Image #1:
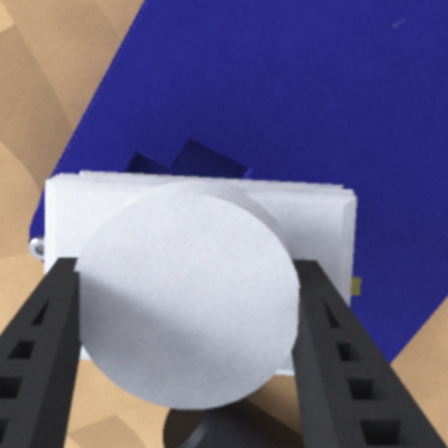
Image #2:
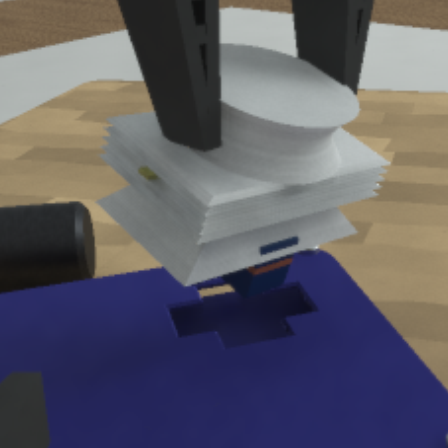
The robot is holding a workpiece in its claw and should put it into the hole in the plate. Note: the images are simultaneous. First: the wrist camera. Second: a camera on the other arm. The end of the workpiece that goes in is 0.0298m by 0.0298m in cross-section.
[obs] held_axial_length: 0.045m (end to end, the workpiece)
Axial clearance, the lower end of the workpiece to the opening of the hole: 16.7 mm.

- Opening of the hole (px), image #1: x=185, y=210
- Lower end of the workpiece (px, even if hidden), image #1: x=211, y=241
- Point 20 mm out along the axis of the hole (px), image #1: x=184, y=256
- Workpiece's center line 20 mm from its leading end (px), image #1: x=201, y=263
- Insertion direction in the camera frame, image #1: [-0.02, -0.44, 0.90]
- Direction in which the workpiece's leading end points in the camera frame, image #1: [0.09, -0.11, 0.99]
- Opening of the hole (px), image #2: x=241, y=307
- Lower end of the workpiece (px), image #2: x=222, y=257
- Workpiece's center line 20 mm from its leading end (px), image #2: x=244, y=185
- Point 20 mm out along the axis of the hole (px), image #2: x=235, y=234
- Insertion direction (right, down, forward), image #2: [0.03, 0.90, 0.43]
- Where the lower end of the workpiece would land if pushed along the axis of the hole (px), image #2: x=227, y=319
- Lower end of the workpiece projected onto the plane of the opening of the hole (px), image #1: x=210, y=203
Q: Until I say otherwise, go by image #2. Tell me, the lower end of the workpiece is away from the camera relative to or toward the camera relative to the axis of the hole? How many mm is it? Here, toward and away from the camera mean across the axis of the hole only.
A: 5.3 mm toward
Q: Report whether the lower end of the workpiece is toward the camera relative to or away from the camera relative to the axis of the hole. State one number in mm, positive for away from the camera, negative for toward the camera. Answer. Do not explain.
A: -5.3
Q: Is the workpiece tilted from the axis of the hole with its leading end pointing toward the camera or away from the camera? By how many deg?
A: 11° away
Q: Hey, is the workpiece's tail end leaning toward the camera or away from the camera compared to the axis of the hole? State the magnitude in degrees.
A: 11° toward
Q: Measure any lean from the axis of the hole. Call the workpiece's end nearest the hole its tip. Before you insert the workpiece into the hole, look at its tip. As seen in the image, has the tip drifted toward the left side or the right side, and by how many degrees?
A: The left side, 18 degrees
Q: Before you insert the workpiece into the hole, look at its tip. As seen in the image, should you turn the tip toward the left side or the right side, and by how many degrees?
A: The right side, 18 degrees
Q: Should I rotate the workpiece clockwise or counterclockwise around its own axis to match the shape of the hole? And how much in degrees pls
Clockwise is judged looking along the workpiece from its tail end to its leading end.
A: 28° clockwise
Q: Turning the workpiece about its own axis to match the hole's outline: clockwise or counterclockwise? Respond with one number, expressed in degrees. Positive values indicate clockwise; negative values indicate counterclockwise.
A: 28
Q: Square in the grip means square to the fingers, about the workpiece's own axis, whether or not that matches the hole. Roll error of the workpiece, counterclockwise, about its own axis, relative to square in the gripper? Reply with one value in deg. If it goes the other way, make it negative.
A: -1
